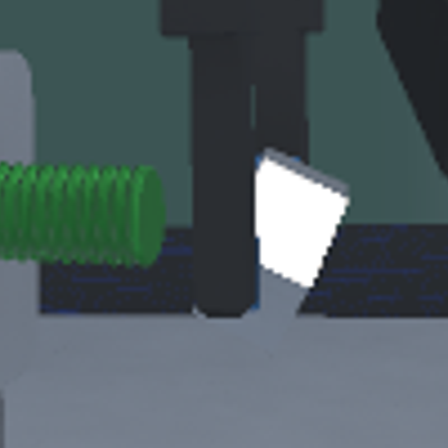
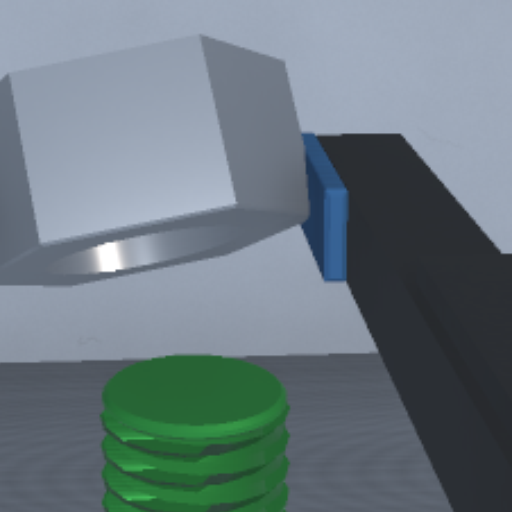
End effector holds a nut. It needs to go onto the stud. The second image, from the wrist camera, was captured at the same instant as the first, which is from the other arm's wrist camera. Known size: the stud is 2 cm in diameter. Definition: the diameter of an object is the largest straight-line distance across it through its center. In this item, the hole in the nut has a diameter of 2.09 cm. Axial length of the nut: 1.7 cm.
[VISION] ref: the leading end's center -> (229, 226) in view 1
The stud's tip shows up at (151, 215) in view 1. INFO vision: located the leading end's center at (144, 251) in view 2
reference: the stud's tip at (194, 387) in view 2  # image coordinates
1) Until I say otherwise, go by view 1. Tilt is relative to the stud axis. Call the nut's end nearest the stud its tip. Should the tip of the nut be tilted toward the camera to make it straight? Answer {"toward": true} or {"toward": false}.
{"toward": false}

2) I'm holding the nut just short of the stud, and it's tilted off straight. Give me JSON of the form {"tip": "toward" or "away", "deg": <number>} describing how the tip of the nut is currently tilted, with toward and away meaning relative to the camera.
{"tip": "toward", "deg": 15}

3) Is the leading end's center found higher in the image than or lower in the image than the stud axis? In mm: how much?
2 mm lower

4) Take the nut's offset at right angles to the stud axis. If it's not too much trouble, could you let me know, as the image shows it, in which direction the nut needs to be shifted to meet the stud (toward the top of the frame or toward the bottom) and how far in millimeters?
Toward the top of the frame, 2 mm

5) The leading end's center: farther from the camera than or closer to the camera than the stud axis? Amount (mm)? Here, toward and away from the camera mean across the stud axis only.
5 mm farther

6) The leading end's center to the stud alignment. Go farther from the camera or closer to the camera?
Closer
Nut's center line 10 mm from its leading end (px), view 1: (277, 250)
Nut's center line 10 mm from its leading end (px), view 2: (126, 158)
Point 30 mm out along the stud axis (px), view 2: (192, 105)
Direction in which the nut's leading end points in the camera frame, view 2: [0.19, 0.95, -0.24]
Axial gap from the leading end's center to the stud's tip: 14 mm
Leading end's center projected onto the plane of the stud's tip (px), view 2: (146, 379)
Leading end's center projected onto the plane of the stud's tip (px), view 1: (159, 224)

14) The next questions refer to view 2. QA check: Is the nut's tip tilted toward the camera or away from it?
The tip is tilted 26° toward the camera.

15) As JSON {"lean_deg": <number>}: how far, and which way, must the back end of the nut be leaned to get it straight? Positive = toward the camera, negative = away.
{"lean_deg": 26}
